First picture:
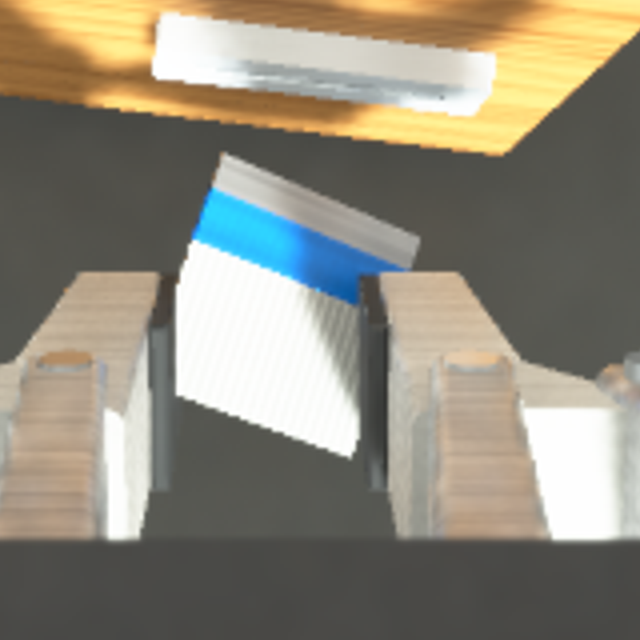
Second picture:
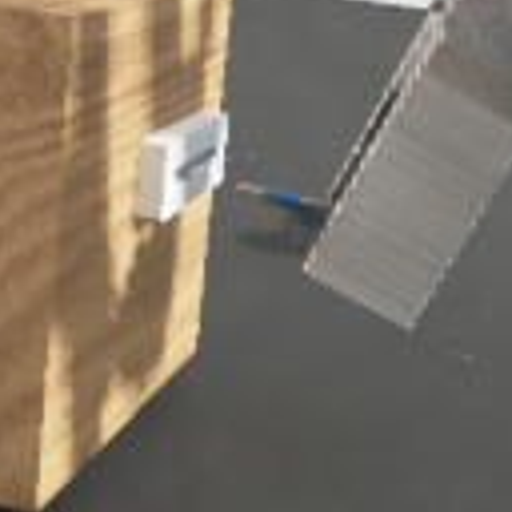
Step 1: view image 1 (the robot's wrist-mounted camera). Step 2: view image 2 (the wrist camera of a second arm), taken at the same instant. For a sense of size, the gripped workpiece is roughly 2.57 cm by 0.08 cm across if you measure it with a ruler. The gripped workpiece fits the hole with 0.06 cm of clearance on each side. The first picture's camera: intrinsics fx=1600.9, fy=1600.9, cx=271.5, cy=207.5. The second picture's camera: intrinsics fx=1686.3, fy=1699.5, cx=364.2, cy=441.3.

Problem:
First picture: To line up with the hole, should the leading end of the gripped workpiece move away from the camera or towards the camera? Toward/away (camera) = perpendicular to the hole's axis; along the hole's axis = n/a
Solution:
Towards
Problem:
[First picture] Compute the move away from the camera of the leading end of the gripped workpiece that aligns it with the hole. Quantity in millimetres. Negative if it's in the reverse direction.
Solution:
-5.0
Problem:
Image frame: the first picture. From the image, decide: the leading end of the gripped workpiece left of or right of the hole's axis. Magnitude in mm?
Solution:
1.6 mm right
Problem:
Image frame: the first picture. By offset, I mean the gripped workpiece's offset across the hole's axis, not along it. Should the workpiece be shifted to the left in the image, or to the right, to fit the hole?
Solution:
It should be shifted to the left.
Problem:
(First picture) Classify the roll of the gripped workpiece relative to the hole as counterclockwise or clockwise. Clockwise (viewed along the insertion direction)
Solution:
Clockwise
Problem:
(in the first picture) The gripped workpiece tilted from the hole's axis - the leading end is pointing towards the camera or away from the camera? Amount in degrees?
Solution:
1° away
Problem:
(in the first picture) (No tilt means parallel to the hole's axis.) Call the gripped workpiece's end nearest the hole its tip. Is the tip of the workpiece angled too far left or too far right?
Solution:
Too far right
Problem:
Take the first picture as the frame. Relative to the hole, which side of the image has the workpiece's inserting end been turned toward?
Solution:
Right
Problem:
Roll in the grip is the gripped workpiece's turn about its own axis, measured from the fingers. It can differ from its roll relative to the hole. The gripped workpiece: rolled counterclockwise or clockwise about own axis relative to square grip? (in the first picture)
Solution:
Clockwise
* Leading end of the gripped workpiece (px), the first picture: (323, 197)
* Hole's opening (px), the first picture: (319, 83)
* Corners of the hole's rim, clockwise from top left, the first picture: (197, 66), (442, 96), (439, 101), (196, 71)
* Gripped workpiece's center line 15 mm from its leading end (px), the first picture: (281, 325)
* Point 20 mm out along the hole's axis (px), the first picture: (301, 264)
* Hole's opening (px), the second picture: (196, 164)
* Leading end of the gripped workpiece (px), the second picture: (269, 204)
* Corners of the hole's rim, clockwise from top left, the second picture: (174, 171), (218, 144), (217, 157), (172, 185)
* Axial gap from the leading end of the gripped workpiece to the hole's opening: 11.5 mm
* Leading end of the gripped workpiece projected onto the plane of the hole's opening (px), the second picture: (197, 192)
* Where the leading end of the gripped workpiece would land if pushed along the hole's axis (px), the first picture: (332, 97)
